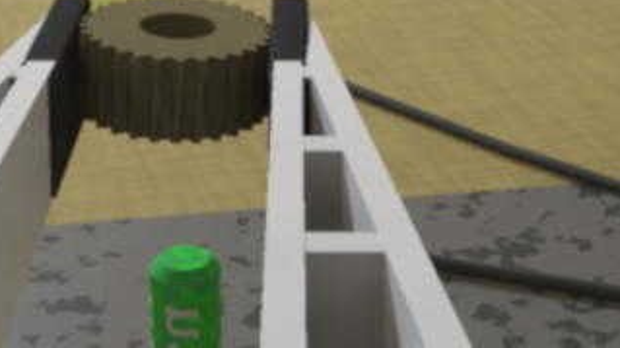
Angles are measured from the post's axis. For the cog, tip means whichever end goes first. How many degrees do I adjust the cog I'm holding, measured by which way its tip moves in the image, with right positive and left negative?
4°
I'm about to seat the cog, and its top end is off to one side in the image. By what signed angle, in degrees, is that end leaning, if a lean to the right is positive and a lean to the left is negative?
4°
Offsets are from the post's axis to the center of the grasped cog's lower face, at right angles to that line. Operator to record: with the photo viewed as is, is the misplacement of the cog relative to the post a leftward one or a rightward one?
Leftward
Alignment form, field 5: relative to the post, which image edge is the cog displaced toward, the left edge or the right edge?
Left edge
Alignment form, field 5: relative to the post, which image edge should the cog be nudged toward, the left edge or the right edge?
Right edge
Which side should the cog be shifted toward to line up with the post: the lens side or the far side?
the far side
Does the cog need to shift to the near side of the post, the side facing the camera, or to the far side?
far
